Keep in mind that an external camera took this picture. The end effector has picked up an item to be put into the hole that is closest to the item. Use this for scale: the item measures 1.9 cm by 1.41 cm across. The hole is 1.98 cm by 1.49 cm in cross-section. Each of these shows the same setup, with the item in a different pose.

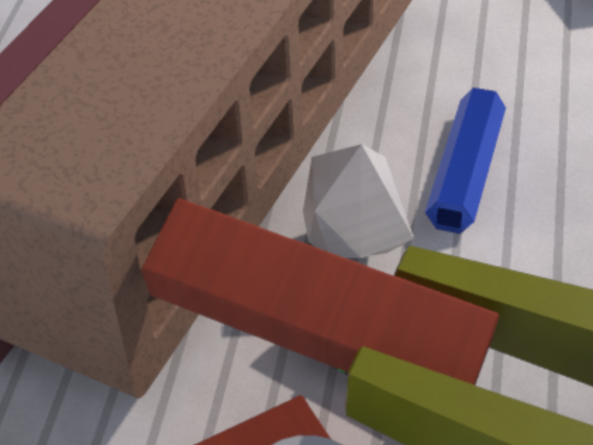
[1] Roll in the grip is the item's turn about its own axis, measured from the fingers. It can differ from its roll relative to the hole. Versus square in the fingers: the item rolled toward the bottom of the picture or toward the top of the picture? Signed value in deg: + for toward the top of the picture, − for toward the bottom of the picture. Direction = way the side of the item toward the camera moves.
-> -14
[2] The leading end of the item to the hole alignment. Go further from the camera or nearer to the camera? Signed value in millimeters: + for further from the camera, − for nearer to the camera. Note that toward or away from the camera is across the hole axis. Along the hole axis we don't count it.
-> 4.8
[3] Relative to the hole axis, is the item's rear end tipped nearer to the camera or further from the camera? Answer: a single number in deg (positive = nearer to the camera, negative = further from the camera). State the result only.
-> -7
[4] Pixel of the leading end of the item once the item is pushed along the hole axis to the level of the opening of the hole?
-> [147, 240]
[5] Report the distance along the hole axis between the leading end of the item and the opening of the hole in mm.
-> 4.0 mm

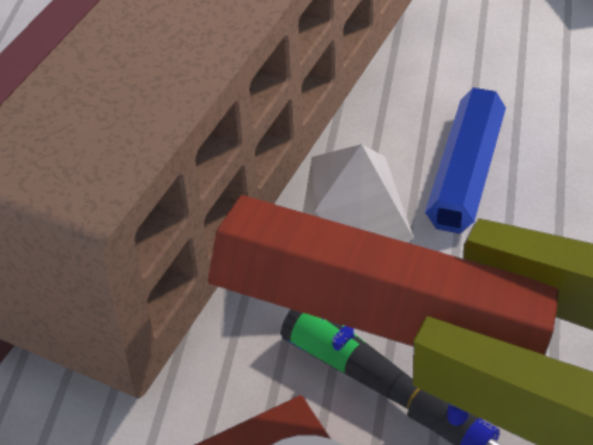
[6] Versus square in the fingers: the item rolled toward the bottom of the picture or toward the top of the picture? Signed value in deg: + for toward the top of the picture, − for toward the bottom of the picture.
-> 22
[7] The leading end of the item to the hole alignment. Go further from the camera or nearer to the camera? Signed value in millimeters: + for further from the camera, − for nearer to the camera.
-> -3.3
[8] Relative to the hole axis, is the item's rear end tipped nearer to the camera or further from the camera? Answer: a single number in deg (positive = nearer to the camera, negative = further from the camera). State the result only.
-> -11
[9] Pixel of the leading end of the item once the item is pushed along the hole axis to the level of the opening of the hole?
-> [171, 219]
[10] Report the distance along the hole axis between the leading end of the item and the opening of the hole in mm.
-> 13.5 mm

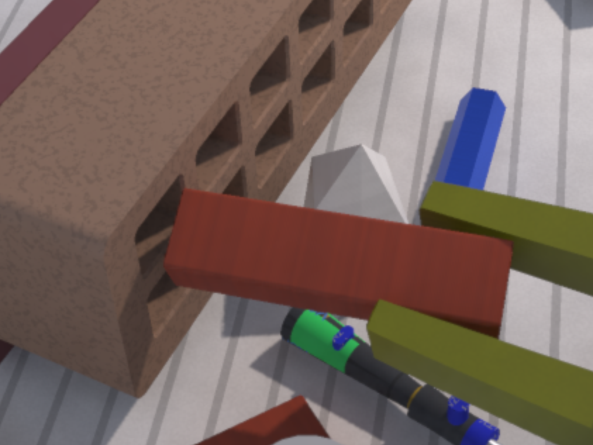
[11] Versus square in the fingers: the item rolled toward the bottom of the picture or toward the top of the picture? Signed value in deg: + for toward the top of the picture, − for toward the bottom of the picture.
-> -7
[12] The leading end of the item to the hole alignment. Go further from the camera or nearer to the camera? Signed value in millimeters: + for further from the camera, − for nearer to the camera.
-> -1.5
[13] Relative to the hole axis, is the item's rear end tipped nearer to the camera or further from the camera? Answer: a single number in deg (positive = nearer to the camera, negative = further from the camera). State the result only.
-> -8
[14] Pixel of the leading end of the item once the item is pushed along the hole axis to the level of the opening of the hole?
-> [163, 231]
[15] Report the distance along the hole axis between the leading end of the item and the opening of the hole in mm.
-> 4.0 mm

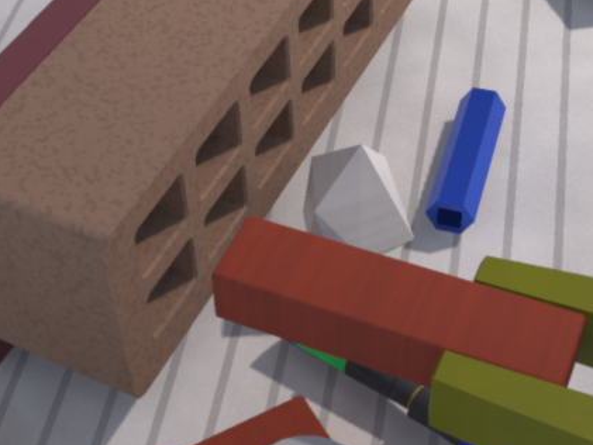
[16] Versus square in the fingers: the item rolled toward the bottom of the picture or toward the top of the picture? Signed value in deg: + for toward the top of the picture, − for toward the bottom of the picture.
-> 0
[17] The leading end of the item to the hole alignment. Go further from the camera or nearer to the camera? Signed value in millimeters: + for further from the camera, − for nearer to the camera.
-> 4.5
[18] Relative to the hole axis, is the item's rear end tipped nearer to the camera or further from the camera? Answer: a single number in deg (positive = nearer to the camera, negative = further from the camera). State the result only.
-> -2
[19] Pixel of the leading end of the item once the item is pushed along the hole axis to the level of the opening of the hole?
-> [150, 235]
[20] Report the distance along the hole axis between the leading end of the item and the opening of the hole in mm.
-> 20.4 mm

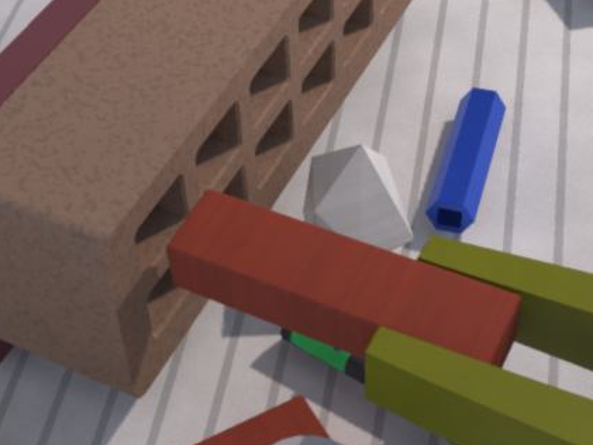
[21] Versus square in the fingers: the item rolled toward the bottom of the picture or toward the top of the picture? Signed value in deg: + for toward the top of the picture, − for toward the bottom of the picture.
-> -4
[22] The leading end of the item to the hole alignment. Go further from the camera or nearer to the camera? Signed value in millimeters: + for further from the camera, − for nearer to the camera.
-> 0.0
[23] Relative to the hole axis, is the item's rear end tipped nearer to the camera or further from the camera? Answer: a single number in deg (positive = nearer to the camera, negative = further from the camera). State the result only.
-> 1
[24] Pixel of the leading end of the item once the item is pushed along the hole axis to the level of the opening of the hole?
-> [162, 226]
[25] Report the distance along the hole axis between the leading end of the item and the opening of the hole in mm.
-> 7.2 mm

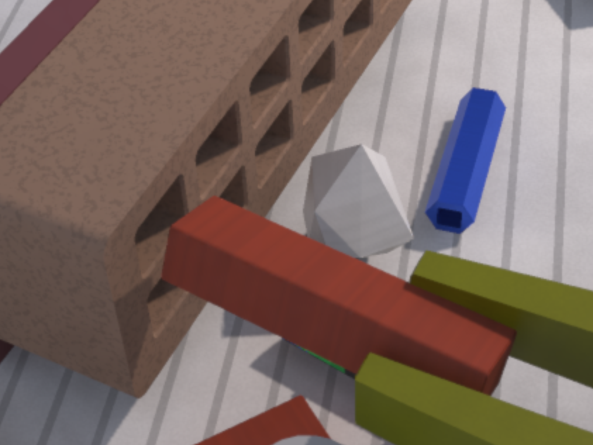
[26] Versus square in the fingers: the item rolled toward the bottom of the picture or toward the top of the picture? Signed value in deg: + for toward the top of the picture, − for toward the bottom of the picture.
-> 21
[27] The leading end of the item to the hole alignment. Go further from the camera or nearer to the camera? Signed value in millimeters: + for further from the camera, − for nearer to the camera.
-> 2.6
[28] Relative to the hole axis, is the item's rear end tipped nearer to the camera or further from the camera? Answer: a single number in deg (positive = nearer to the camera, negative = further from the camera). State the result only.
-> -1
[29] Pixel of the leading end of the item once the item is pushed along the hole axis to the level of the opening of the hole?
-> [158, 225]
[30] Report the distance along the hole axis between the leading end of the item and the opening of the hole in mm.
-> 7.5 mm
